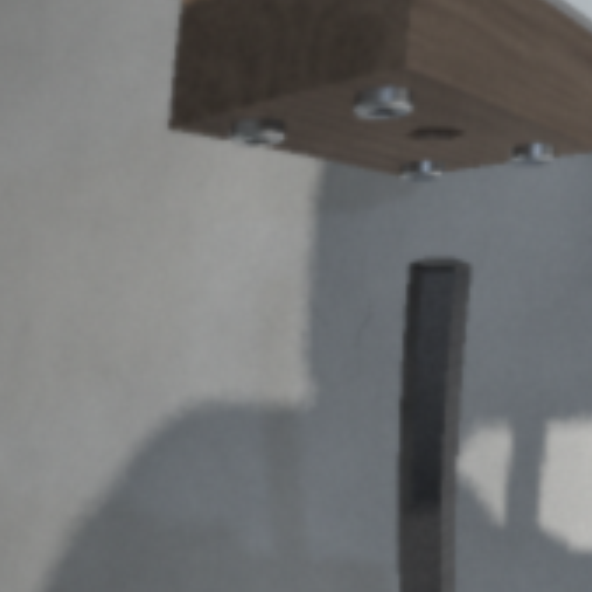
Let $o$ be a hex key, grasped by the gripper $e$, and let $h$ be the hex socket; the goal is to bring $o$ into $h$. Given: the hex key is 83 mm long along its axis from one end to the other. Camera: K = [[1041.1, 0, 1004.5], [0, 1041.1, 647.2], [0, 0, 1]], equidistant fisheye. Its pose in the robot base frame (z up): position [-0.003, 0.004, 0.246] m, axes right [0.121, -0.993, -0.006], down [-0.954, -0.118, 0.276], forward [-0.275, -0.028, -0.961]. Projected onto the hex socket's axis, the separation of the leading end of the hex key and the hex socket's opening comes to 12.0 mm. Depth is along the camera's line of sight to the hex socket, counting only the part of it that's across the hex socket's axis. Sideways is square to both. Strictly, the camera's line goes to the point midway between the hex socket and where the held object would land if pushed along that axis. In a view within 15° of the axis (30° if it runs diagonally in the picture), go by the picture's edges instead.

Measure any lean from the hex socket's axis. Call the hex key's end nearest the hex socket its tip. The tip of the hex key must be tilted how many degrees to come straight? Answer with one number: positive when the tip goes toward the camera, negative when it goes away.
-16°
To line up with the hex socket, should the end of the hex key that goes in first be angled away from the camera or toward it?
away
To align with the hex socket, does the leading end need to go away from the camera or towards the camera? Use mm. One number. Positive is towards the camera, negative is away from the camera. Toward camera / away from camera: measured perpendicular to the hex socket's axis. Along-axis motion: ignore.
-1.2
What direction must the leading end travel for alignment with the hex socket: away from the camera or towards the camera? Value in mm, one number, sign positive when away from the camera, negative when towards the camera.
1.2
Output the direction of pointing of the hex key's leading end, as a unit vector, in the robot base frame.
[0.97, -0.13, 0.19]
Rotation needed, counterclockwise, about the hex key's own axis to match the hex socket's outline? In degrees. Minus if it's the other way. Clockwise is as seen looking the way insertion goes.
0
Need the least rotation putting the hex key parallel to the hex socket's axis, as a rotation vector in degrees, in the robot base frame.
[-1, 11, 13]
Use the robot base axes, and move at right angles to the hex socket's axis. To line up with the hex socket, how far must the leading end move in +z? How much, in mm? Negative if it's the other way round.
-0.5
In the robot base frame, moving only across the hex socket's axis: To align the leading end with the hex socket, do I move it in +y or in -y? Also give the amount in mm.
1.4 mm +y
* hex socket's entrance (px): (434, 134)
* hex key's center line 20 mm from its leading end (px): (427, 471)
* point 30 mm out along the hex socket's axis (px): (436, 462)
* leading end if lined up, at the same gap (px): (430, 263)
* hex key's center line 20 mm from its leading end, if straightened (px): (447, 484)
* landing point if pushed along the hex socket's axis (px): (444, 130)
